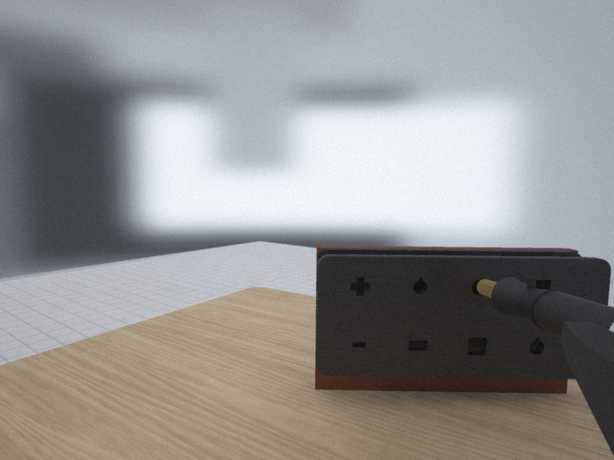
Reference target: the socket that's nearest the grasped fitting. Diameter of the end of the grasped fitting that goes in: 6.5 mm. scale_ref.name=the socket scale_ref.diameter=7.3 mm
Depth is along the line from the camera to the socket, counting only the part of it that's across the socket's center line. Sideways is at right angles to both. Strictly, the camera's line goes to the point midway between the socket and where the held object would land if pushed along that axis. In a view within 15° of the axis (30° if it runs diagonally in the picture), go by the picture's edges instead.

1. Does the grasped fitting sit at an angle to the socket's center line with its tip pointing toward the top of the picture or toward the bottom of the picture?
down

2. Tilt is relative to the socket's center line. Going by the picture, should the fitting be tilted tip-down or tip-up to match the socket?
tip-up

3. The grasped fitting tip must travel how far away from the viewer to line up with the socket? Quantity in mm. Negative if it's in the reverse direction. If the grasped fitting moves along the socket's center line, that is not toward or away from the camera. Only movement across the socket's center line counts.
-0.5

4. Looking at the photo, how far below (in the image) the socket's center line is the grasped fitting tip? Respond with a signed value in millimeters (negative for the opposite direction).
-1.2

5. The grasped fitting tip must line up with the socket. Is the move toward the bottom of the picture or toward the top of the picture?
down

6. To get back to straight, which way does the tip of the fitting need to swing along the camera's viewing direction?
Away from the camera

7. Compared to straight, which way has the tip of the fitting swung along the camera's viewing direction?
Toward the camera

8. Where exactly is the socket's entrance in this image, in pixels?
(480, 287)

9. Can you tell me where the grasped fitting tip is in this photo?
(484, 286)

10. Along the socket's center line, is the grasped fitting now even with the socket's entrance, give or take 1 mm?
yes

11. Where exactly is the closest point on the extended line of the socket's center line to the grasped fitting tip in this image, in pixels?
(481, 288)

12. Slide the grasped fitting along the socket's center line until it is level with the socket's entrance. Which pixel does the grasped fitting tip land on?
(483, 286)

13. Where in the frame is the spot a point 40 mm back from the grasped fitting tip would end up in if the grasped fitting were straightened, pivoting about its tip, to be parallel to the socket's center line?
(538, 318)
